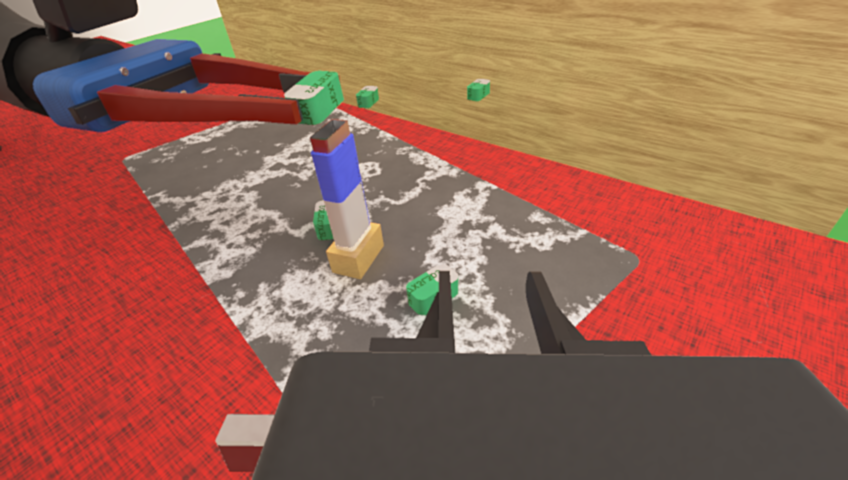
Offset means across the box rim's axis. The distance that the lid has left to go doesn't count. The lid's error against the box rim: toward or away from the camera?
Away
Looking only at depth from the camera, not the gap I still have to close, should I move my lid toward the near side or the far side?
Toward the near side.
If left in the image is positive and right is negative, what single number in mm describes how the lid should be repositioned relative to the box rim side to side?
-3.0 mm
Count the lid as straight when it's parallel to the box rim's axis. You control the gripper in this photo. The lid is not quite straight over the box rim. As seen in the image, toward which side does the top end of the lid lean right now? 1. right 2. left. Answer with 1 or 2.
2
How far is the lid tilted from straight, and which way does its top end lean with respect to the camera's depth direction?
4 degrees, top end toward the camera
